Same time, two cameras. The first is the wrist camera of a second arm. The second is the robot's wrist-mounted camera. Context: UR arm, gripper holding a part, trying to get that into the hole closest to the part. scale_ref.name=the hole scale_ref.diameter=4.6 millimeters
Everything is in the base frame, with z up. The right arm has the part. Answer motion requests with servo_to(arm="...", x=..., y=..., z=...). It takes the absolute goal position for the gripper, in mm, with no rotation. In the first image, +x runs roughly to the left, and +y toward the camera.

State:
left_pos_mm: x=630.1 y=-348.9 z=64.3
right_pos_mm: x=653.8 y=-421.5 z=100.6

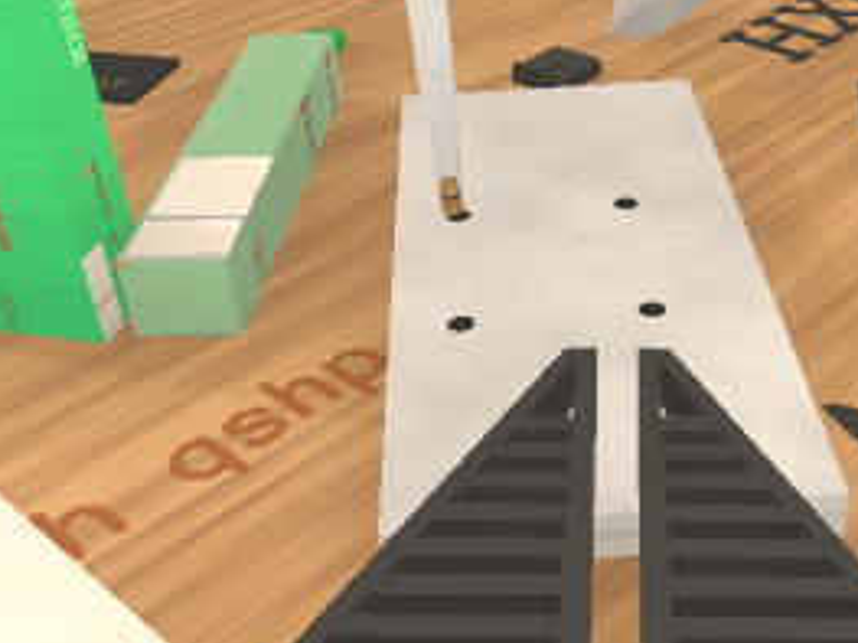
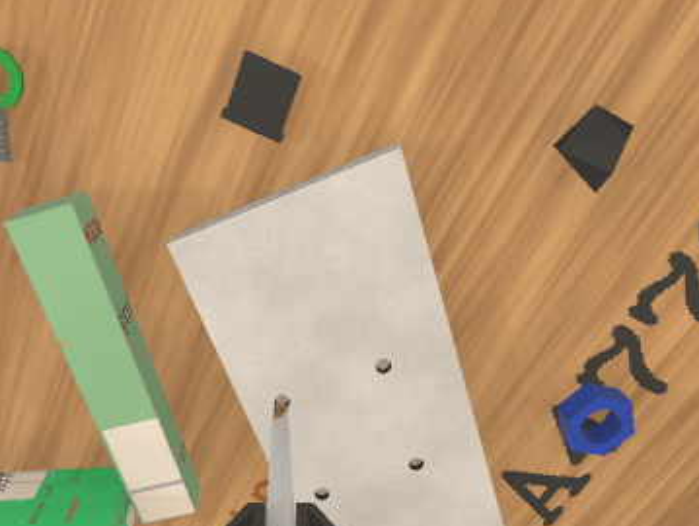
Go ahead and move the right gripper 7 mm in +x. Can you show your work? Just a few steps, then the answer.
Now at x=653.8 y=-421.5 z=100.6
Move by x=7.0 y=0.0 z=0.0
x: 653.8 + 7.0 = 660.8
y: -421.5 + 0.0 = -421.5
z: 100.6 + 0.0 = 100.6
Answer: servo_to(arm="right", x=660.8, y=-421.5, z=100.6)
